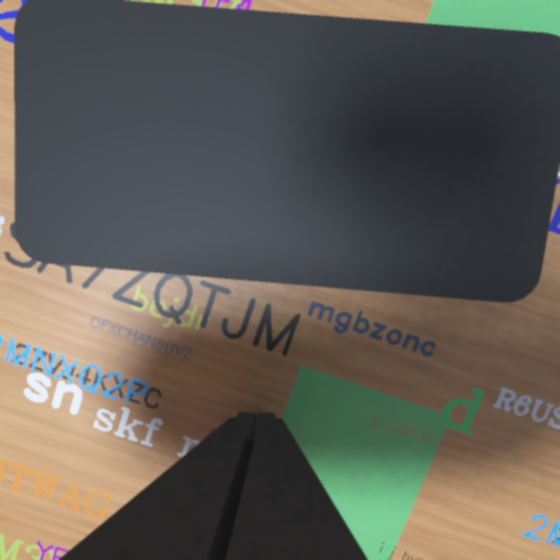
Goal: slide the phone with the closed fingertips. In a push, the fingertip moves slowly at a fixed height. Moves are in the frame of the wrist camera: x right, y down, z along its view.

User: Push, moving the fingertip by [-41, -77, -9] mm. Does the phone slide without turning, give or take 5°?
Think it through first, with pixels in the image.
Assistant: The push goes from [256, 430] to [118, 183].
In the image, it goes mostly up.
The center of mass is at [283, 156].
The push's line passes left of the center of mass.
Pushing up, left of the center of mass, turns it clockwise.
Answer: No

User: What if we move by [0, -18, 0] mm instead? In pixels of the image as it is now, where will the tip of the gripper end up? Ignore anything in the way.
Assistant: [256, 375]
